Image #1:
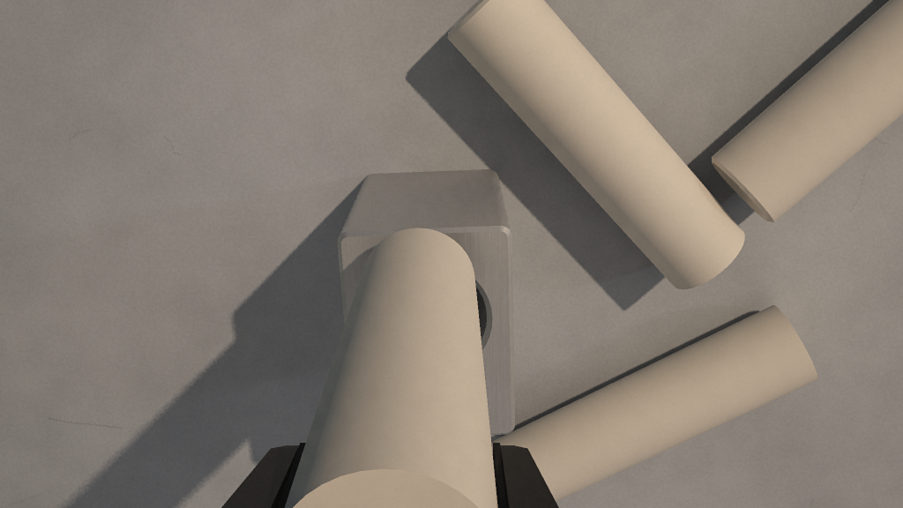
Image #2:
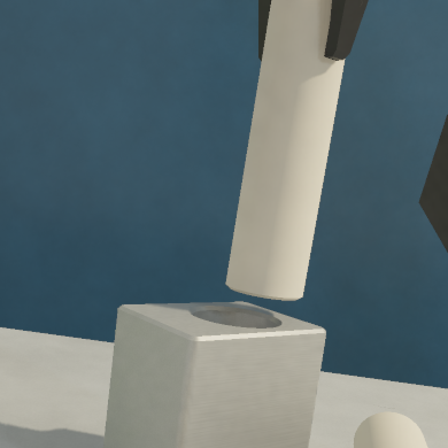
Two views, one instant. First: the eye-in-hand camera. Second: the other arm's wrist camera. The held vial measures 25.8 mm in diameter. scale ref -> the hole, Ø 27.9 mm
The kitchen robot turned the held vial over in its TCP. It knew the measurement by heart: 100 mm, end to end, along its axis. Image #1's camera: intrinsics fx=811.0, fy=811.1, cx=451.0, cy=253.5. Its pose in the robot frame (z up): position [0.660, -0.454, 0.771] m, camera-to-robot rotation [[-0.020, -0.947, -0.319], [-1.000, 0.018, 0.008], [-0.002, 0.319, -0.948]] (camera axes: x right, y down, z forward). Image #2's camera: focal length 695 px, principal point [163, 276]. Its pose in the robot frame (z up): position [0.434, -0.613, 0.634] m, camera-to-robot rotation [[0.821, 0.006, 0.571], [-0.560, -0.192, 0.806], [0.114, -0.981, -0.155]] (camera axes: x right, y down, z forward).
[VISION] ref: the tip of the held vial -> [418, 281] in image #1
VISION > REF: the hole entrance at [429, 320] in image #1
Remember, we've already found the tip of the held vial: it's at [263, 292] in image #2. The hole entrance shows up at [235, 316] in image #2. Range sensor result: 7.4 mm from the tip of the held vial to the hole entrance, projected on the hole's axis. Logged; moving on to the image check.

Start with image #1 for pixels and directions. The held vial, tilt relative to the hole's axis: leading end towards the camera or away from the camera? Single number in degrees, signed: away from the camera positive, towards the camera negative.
2
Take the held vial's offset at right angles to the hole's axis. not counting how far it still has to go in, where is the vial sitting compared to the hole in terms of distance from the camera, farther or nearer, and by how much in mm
nearer, 13 mm
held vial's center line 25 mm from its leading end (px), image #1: [414, 321]
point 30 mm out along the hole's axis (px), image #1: [425, 377]
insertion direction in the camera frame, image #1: [0.00, -0.32, 0.95]
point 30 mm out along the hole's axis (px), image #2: [247, 224]
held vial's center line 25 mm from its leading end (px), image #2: [276, 218]
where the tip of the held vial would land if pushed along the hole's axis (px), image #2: [260, 314]
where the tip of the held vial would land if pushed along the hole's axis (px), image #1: [420, 270]
